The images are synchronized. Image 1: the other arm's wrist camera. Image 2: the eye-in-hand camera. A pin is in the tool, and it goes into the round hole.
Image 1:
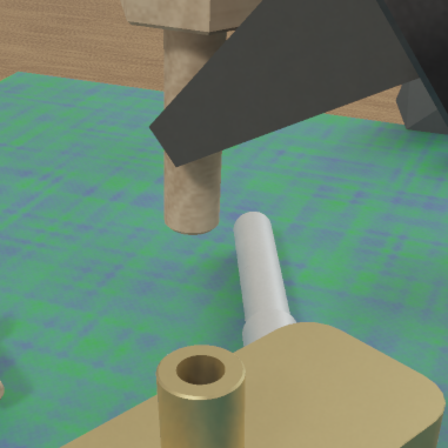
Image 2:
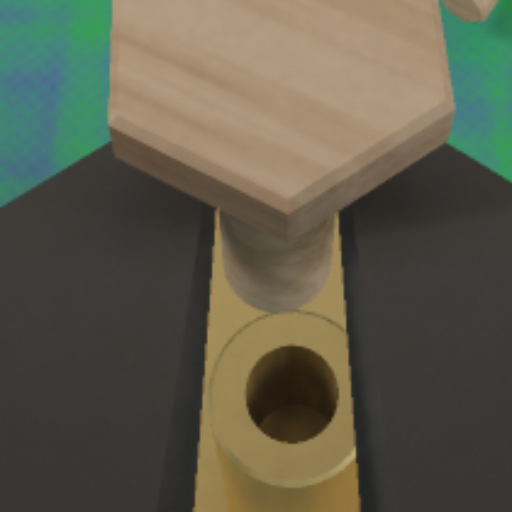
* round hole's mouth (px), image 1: (200, 369)
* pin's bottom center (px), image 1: (191, 224)
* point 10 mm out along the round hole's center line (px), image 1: (199, 319)
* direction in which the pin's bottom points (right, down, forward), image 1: [-0.03, 0.80, 0.60]
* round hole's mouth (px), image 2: (291, 393)
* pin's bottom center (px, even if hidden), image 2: (277, 260)
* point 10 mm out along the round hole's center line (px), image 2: (289, 351)
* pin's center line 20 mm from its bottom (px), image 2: (277, 137)
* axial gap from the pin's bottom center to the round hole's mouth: 27 mm
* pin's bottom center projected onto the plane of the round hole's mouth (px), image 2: (285, 386)
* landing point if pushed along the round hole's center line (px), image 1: (196, 370)

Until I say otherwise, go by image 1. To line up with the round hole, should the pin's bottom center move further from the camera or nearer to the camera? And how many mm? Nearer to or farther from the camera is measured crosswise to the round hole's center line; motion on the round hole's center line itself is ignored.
0 mm

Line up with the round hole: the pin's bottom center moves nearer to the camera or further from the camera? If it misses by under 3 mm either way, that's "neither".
neither

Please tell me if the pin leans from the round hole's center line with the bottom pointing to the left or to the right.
left

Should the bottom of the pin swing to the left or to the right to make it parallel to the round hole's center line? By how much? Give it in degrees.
right, 3°

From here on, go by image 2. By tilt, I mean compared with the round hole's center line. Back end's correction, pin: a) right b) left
b

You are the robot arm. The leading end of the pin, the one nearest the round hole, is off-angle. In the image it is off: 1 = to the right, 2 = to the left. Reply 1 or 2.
2
